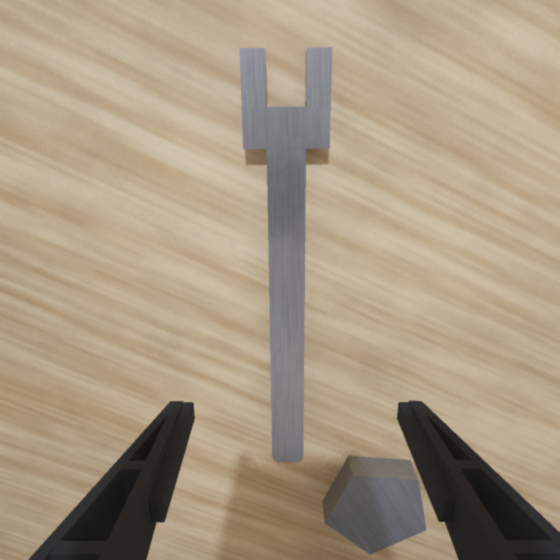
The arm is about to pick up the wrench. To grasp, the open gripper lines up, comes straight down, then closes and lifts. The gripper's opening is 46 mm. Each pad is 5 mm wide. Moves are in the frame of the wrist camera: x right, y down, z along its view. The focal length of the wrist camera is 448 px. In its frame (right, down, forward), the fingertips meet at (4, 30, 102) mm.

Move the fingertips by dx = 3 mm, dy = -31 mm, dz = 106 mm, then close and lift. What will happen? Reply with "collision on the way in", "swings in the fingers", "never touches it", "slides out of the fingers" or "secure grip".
never touches it

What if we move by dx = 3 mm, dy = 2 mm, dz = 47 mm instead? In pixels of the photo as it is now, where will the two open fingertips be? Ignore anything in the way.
(229, 375) and (367, 375)

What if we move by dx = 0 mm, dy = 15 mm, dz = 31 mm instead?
(214, 431) and (369, 430)

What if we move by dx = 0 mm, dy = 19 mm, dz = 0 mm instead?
(194, 495) and (396, 495)

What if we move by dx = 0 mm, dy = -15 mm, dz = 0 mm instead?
(194, 345) and (396, 345)

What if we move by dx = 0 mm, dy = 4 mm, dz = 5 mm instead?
(200, 418) and (392, 418)

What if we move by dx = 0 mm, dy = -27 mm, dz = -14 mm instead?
(180, 294) and (416, 294)

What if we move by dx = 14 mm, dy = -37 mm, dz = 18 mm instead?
(258, 253) and (430, 253)
